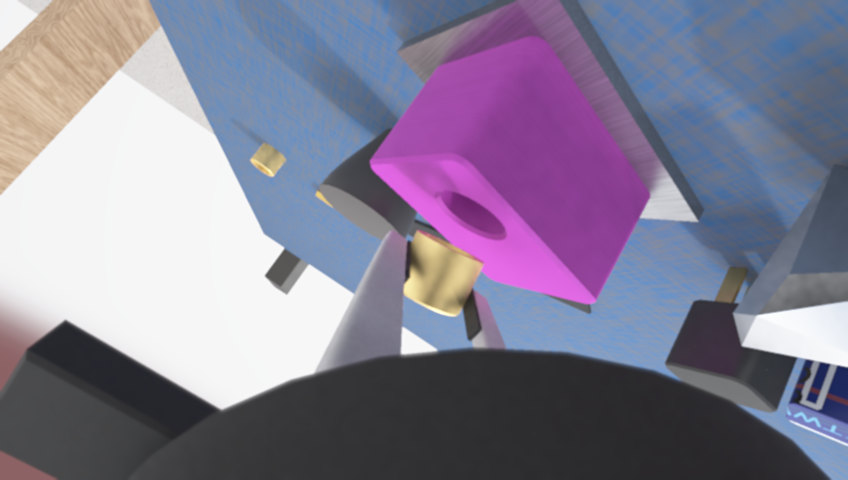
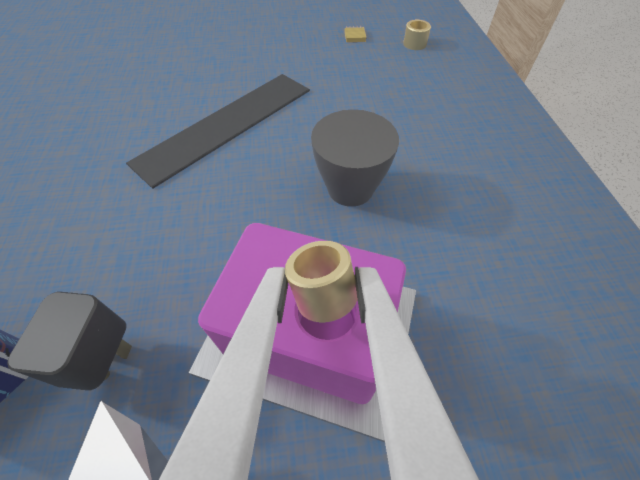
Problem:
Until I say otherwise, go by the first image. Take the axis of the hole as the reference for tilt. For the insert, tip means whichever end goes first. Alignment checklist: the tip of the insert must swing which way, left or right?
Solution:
right
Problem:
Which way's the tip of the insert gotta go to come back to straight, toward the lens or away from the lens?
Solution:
Away
